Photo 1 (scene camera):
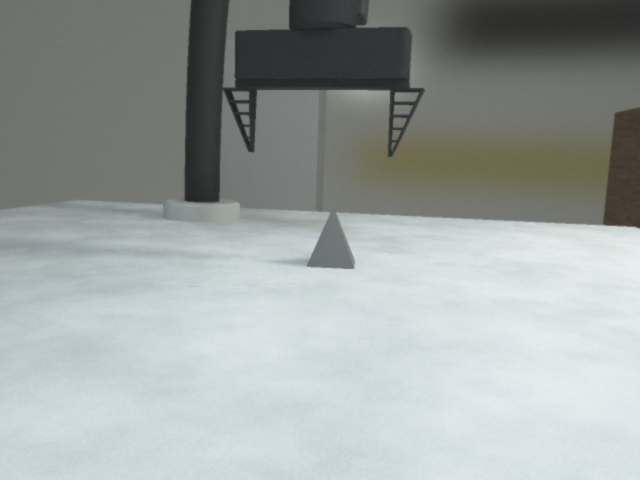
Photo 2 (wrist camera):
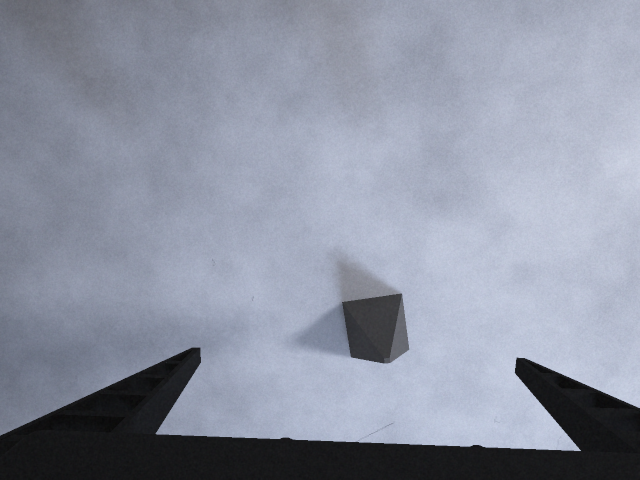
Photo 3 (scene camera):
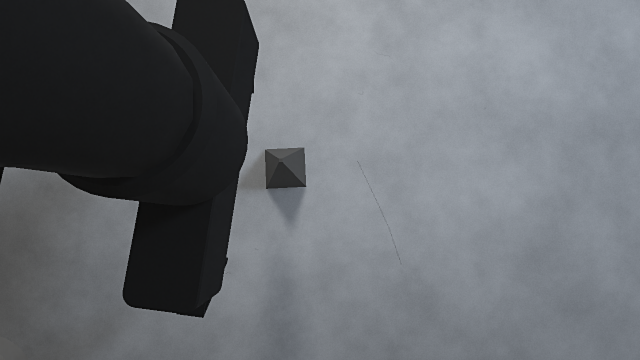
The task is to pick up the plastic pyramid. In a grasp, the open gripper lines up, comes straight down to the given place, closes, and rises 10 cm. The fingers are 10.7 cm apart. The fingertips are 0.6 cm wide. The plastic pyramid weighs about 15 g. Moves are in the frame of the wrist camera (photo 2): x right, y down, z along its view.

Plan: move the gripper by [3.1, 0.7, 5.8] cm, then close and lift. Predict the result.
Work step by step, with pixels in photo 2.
Open fingertips: [300, 331] and [512, 337]
Their height above the table: 2.3 cm
Way in: clear.
The fingers overlap it by 1.3 cm from their tips.
Width at the pads: 1.6 cm
Once gripped, the pads press on it about 25° from head-on.
Weight: about 15 g
Center of mass: [378, 333], 0.5 cm horizontally from the middle of where it's gripped
The pads can hold that.
Answer: It's held firmly, and lifts cleanly.

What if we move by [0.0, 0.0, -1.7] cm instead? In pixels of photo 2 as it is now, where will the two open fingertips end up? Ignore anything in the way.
[180, 374] and [550, 387]
